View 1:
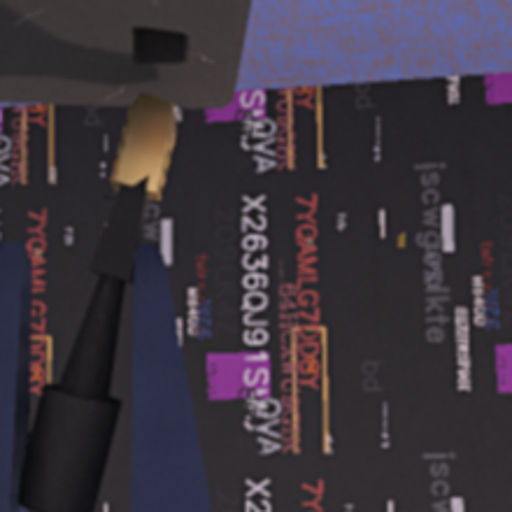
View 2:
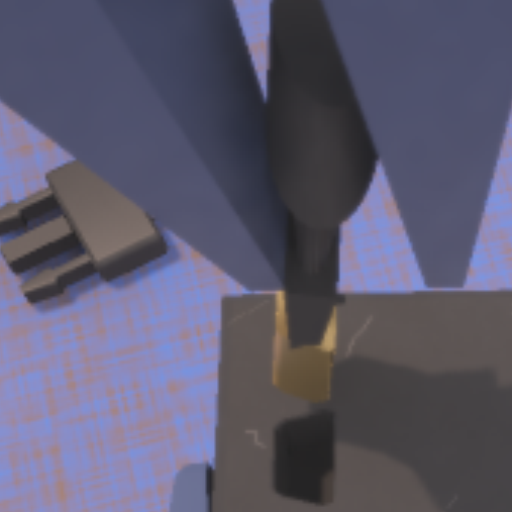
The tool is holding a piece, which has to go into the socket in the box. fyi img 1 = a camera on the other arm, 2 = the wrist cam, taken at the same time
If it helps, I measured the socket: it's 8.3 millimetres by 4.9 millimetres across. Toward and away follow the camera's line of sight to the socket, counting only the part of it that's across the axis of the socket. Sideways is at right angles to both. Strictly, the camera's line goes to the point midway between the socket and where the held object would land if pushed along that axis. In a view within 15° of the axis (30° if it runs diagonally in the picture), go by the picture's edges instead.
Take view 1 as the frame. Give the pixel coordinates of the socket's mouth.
(159, 48)
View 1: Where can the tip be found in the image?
(158, 103)
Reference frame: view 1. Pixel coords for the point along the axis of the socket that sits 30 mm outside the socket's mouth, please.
(156, 375)
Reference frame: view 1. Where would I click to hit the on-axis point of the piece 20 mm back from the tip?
(106, 305)
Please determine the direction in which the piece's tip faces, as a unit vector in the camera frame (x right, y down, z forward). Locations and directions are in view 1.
[0.24, -0.97, 0.06]
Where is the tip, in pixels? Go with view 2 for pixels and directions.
(300, 372)
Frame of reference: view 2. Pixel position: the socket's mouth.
(304, 457)
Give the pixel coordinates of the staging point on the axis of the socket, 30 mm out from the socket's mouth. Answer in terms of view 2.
(212, 275)
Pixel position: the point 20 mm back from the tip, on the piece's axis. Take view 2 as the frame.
(316, 207)
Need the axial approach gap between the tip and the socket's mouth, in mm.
2.8
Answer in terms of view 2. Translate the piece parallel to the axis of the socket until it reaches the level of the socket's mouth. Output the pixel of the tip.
(307, 386)
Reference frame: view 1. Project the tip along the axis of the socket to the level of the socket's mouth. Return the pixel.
(158, 76)
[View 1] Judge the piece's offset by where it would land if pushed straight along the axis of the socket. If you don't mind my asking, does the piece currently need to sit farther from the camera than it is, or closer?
closer
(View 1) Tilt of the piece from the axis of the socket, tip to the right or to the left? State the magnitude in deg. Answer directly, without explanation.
14 deg right
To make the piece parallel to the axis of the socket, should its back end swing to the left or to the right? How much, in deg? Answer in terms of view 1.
14 deg right
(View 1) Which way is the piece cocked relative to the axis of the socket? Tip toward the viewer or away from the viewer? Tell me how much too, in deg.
10 deg toward
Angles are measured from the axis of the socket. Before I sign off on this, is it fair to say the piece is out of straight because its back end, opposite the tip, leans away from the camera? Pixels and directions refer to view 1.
Yes
